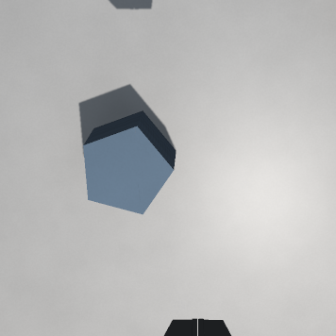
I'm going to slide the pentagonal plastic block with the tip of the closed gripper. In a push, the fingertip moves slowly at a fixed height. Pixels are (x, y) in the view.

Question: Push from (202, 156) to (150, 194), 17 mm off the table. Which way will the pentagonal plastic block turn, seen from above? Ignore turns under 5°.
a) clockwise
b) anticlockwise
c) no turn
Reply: a

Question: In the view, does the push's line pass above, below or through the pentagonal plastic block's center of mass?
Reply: Below it
